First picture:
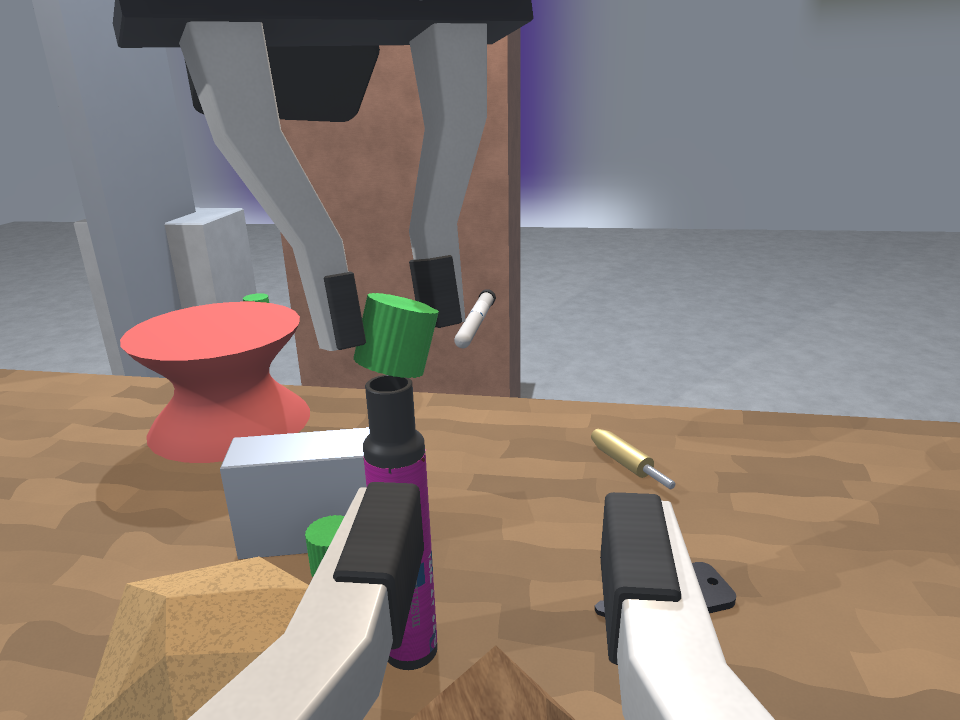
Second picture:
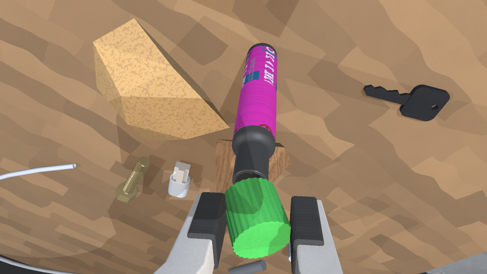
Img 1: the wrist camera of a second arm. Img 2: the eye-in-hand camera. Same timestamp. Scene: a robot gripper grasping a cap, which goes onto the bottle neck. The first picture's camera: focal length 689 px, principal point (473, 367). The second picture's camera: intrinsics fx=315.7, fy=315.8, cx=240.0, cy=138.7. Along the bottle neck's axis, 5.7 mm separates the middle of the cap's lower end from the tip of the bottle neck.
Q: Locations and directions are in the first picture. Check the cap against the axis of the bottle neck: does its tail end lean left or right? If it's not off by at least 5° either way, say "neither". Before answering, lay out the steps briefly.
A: Leading end at (388, 365)
10 mm back along its center line: (396, 331)
If it were straight, that would be at (385, 331)
The difference has a component of 11.0 px right
At about 3.72 px/mm, that's 11.0 / 3.72 = 3.0 mm
Its tail end leans asin(3.0 / 10) = 17° that way, so its leading end points left
Final answer: Right

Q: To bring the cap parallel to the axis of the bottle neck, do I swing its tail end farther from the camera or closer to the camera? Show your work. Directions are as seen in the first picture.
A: Leading end at (388, 365)
10 mm back along its center line: (396, 331)
If it were straight, that would be at (385, 331)
The difference has a component of 1.6 px farther from the camera
At about 1.27 px/mm, that's 1.6 / 1.27 = 1.3 mm
Its tail end leans asin(1.3 / 10) = 7° that way, so its leading end points closer to the camera
Final answer: Closer
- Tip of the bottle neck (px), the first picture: (388, 383)
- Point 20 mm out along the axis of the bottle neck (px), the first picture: (383, 315)
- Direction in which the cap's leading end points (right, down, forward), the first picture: [-0.25, 0.94, 0.22]
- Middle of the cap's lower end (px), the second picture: (248, 196)
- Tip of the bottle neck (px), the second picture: (250, 182)
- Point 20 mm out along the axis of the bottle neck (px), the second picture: (245, 230)
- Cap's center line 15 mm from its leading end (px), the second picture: (260, 232)
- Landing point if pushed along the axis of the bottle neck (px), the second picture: (250, 184)
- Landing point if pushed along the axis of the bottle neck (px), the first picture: (390, 384)

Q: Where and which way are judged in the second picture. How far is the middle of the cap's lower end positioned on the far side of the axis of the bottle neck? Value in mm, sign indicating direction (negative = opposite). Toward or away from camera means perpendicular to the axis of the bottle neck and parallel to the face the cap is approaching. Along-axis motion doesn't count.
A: 1.1

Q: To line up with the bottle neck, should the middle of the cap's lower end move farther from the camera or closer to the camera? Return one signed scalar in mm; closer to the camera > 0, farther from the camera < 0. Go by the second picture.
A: 1.1
